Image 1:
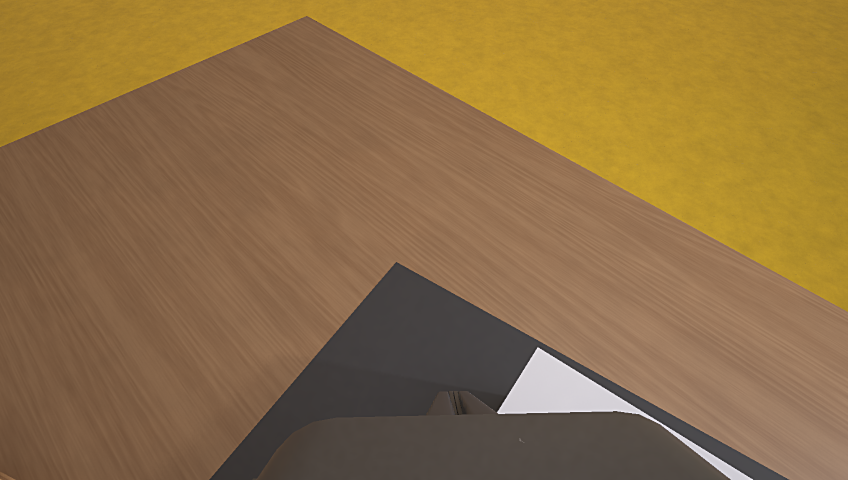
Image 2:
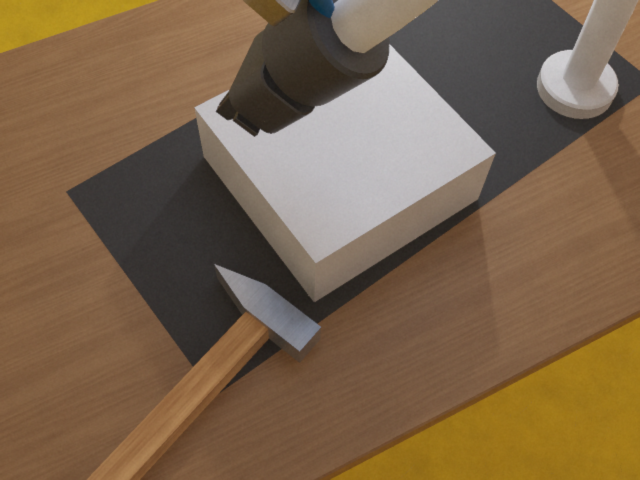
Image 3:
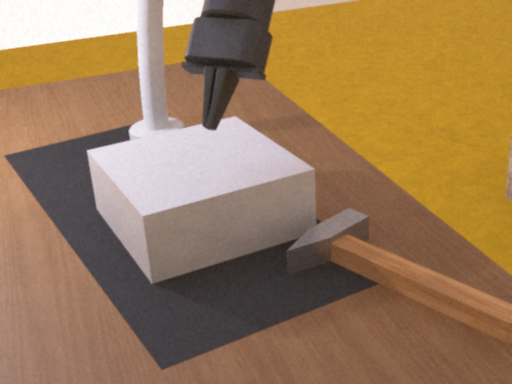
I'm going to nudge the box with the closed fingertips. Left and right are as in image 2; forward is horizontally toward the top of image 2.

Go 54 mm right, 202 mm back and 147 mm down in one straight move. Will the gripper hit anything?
No
